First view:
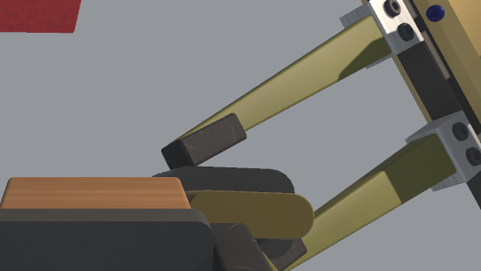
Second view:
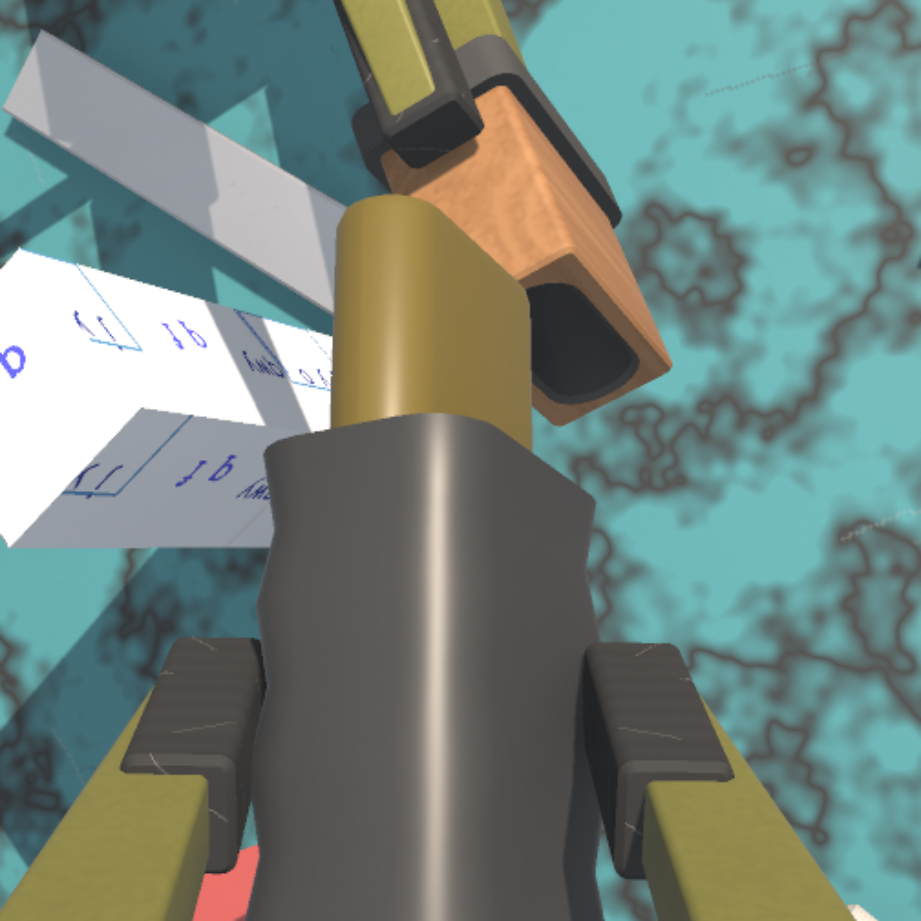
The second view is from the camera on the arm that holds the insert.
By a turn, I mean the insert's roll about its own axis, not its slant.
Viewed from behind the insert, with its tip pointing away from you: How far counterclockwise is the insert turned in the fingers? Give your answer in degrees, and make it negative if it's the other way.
29

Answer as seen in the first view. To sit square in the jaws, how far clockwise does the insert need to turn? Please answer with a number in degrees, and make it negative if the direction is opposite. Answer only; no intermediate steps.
-29

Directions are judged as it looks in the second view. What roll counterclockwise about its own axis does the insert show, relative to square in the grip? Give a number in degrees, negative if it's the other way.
29

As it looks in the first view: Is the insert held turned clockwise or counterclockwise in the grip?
Clockwise
